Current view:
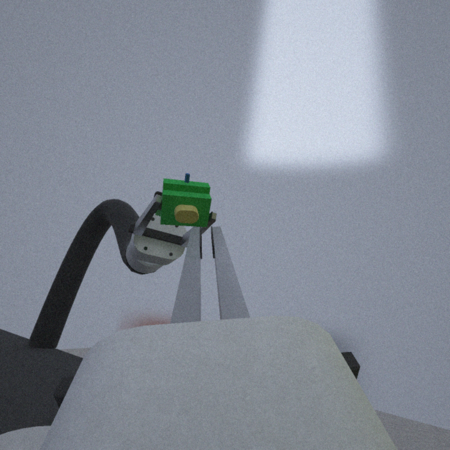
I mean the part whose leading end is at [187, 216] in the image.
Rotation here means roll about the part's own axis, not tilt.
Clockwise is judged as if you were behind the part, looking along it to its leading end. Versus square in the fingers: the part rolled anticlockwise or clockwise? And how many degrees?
14.0 deg clockwise
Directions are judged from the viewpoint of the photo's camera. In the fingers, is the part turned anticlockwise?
Yes
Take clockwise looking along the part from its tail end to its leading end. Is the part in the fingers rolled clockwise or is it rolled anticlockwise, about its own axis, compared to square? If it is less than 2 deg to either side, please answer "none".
Clockwise
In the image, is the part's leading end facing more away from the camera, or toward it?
Toward
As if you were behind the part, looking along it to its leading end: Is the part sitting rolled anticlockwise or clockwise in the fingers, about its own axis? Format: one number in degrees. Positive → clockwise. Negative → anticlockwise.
14.0
